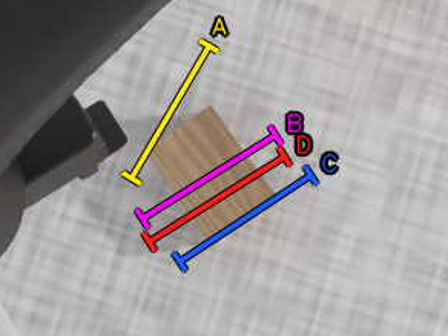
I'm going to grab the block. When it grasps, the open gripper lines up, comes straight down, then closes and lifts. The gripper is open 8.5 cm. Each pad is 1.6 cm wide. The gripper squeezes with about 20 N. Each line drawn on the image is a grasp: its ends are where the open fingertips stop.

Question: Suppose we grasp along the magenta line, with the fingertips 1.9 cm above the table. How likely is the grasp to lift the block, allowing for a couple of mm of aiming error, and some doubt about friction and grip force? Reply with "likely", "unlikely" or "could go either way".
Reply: likely
